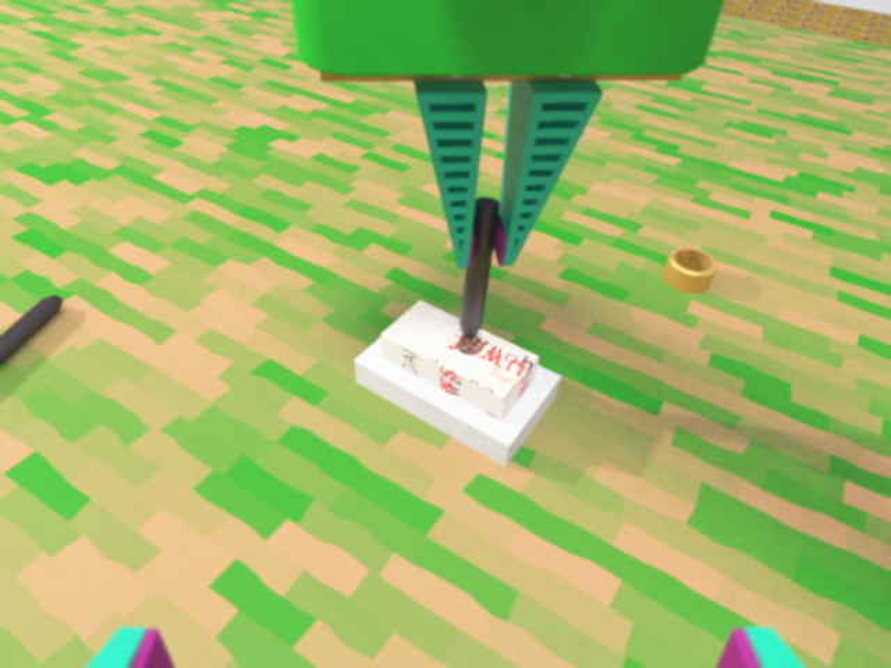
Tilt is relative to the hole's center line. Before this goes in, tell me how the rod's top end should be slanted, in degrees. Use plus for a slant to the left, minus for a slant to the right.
+2°
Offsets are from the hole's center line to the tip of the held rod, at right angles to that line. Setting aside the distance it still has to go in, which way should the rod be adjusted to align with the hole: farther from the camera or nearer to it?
Nearer
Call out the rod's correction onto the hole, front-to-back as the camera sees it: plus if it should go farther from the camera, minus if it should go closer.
-5.4 mm
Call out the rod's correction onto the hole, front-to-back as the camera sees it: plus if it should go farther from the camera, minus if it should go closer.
-5.4 mm
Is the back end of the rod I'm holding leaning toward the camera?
No.
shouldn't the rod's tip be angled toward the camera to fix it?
no
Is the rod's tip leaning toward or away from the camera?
It's leaning toward the camera.
